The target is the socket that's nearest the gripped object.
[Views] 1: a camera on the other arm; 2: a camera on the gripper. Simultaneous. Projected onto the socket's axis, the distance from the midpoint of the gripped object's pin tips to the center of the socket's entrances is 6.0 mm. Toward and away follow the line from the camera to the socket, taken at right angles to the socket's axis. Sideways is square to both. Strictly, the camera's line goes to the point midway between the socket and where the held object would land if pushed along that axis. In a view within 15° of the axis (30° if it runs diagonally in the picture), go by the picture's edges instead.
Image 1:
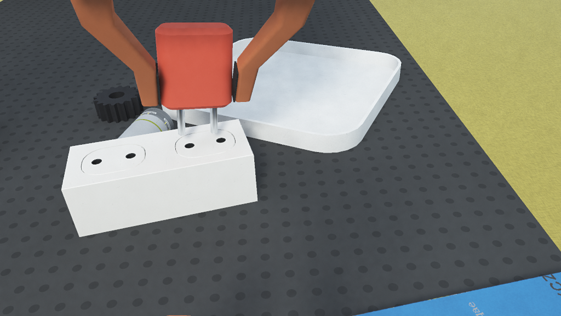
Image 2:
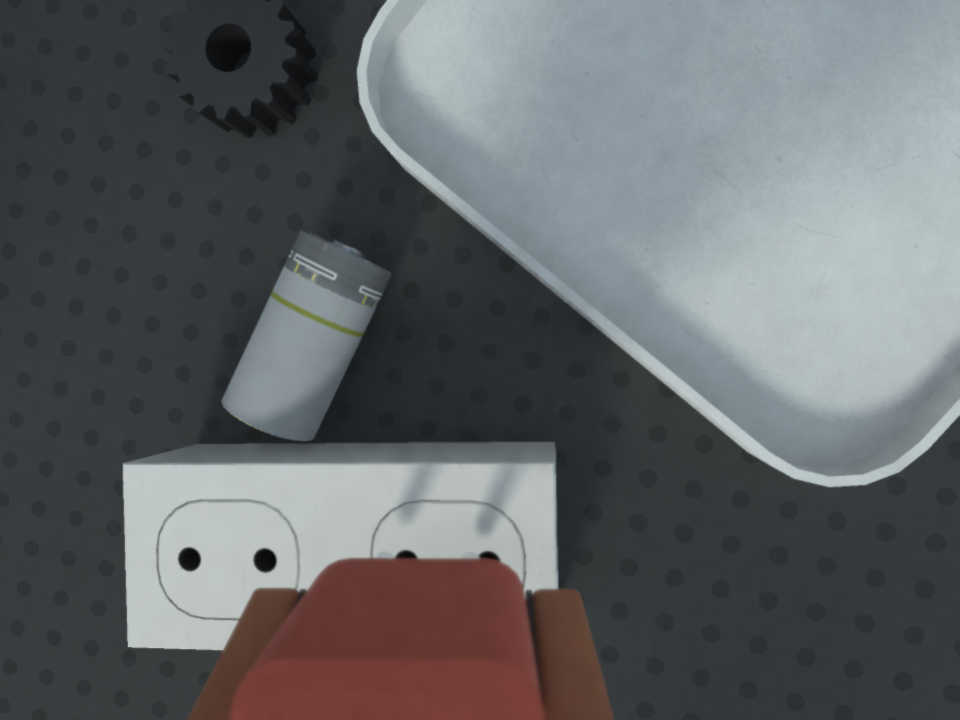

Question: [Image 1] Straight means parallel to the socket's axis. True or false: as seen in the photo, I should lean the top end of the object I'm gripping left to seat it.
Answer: True

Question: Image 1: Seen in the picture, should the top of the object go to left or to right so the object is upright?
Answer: left

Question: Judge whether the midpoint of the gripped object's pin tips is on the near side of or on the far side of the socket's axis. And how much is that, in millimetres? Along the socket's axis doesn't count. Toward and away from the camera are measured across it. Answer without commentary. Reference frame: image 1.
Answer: 2.2 mm to the far side

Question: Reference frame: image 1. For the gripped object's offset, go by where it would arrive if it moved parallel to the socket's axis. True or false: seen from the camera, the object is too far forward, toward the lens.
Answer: False

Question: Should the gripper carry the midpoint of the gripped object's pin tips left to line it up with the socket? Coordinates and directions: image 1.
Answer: no

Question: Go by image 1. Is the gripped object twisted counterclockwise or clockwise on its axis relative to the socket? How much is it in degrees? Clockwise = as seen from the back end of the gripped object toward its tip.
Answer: 1° clockwise

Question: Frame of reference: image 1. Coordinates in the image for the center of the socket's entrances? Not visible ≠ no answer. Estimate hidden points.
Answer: [205, 142]

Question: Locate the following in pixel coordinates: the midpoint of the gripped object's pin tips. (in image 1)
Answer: [198, 133]

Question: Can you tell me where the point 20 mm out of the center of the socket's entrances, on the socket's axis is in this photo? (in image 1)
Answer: [200, 113]

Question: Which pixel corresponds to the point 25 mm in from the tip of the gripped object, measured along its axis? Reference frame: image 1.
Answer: [196, 95]

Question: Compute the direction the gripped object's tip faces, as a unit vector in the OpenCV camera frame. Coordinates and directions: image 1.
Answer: [-0.07, 0.84, 0.54]

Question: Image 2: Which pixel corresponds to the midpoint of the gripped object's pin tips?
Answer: [427, 560]

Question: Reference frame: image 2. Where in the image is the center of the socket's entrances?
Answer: [447, 563]

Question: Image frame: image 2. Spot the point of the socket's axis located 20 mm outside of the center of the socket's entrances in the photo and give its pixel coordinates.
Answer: [430, 594]

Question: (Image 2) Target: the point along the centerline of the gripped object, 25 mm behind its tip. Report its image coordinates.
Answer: [416, 604]

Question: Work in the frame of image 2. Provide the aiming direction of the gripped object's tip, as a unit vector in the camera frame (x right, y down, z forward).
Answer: [0.01, -0.02, 1.00]

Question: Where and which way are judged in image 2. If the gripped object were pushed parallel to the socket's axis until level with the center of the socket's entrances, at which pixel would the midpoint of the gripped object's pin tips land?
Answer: [432, 552]

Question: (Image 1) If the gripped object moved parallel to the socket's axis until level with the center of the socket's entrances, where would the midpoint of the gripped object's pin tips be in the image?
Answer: [199, 141]

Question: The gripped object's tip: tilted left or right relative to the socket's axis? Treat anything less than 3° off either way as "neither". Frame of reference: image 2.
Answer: left

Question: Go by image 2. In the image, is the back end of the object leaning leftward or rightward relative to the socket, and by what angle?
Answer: Rightward, 6°
